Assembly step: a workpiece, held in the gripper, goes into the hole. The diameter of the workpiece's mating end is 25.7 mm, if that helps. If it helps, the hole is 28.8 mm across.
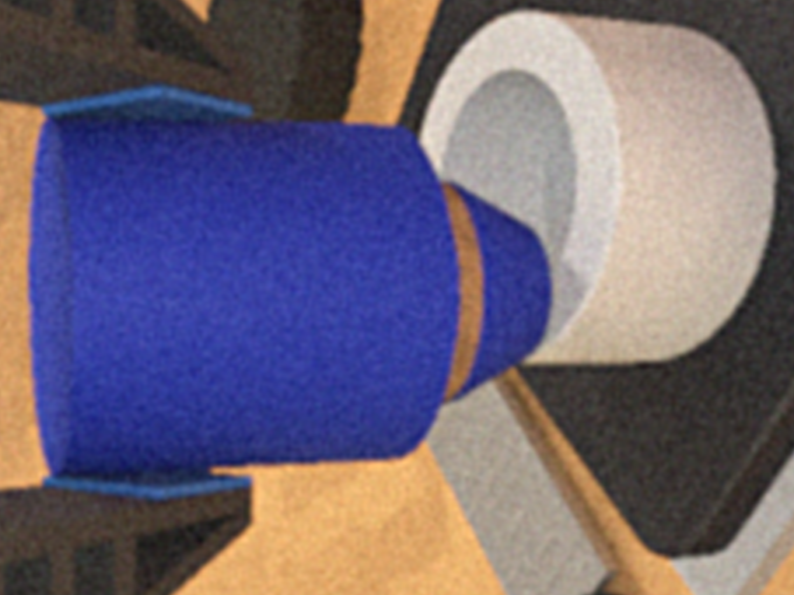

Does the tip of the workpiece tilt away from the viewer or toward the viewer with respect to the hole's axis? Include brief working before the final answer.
Tip at (516, 290)
50 mm back along its center line: (93, 296)
If it were straight, that would be at (105, 286)
The difference has a component of 15.8 px away from the viewer
At about 2.7 px/mm, that's 15.8 / 2.7 = 5.9 mm
Its back end leans asin(5.9 / 50) = 7° that way, so its tip points toward the viewer
So: toward
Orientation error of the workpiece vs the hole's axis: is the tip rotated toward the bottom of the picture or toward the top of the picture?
up
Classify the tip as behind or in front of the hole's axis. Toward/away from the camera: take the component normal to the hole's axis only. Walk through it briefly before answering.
Tip at (516, 290), hole at (501, 189)
Gap along the axis ≈ 1.1 mm
Pushed straight in, it lands at (524, 291)
Its miss has a component of 27.7 px toward the viewer
Scale that way ≈ 4.97 px/mm
Offset = 27.7 / 4.97 = 5.6 mm
So: in front
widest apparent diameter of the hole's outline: 240 px
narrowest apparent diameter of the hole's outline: 138 px
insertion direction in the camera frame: [0.94, 0.00, 0.35]
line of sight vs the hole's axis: 56 deg
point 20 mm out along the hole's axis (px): (354, 183)
